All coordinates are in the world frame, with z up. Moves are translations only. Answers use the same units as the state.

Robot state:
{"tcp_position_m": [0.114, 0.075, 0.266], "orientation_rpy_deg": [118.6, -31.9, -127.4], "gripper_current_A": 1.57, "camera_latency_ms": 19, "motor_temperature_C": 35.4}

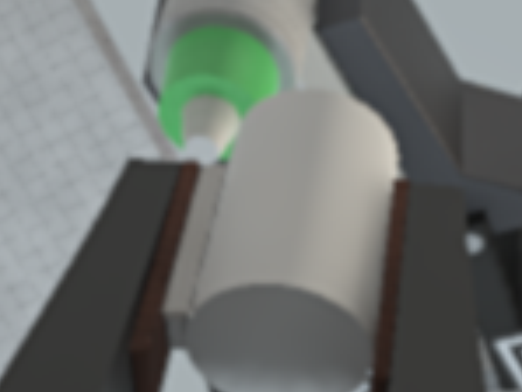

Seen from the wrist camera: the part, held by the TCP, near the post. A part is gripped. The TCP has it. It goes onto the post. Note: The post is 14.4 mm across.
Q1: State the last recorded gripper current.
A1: 1.57 A
